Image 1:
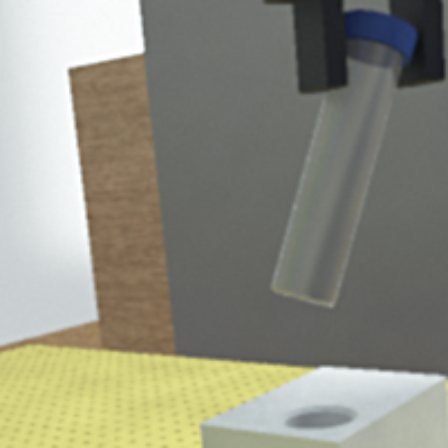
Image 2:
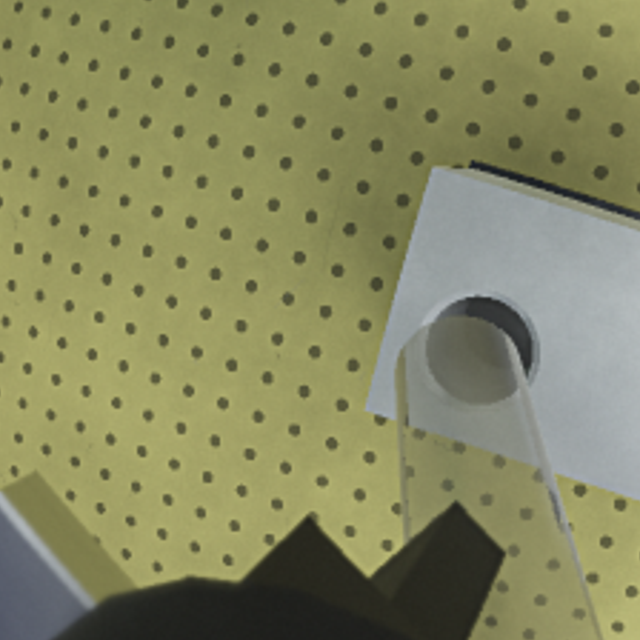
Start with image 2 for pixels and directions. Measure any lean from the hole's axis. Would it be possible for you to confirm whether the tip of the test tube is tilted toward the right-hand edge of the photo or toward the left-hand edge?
It is tilted toward the left-hand edge.
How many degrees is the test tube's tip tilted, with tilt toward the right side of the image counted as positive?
-15°
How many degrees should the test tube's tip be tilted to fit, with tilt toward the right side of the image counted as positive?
15°
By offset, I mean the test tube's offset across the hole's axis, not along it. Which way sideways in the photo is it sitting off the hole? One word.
right
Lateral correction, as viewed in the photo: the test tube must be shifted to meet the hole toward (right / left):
Left
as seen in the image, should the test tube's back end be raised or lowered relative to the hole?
it should be raised.
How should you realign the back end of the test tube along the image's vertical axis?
Tilt it up
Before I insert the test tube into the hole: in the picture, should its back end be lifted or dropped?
Lifted
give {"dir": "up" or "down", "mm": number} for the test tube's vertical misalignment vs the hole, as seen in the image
{"dir": "up", "mm": 3.9}
